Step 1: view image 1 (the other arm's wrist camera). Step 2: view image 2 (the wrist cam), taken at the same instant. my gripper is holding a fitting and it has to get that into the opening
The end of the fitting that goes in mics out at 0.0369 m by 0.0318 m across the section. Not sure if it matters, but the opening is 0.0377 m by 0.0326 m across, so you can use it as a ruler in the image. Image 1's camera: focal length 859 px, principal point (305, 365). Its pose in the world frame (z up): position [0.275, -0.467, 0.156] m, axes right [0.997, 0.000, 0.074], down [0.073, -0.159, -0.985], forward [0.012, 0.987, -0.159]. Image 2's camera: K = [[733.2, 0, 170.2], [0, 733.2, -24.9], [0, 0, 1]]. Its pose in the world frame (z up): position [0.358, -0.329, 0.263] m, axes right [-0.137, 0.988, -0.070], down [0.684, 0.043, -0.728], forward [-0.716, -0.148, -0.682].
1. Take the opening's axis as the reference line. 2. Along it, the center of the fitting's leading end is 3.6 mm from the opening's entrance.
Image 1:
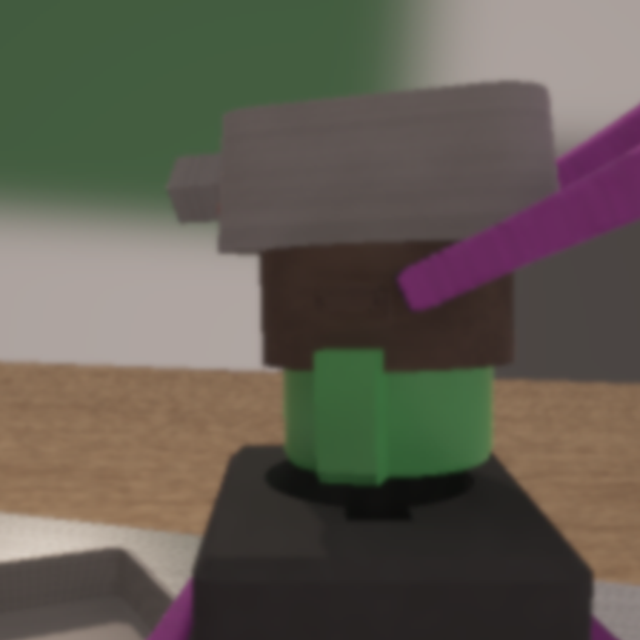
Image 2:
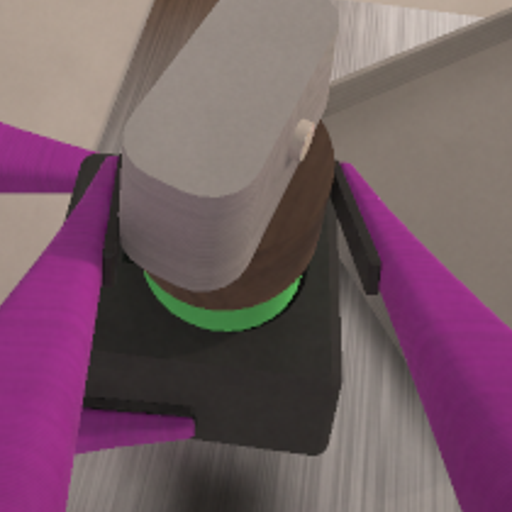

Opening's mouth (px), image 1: (368, 475)
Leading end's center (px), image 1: (387, 455)
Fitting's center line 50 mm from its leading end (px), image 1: (381, 124)
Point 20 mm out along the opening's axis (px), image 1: (369, 349)
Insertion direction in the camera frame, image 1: [0.00, 0.99, 0.15]
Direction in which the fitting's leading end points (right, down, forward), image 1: [0.03, 1.00, 0.09]
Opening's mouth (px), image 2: (228, 252)
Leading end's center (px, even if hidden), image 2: (221, 255)
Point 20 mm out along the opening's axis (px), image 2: (227, 195)
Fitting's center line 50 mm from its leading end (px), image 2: (239, 80)
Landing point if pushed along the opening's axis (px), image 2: (221, 265)
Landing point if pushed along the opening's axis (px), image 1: (387, 477)
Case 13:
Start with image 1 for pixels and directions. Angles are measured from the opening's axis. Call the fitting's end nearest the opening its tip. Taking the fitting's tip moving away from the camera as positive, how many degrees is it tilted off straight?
-4°
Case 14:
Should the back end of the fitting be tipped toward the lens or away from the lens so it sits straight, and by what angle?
Toward the lens, 4°
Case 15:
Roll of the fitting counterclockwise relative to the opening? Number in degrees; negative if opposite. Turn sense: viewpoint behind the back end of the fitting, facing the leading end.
-20
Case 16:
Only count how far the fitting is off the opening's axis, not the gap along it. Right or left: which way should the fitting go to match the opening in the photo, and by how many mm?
Left, 3 mm
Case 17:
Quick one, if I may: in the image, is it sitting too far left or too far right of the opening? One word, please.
right
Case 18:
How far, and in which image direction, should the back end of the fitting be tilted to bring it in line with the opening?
2° to the right
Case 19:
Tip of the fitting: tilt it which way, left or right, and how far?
2° to the left
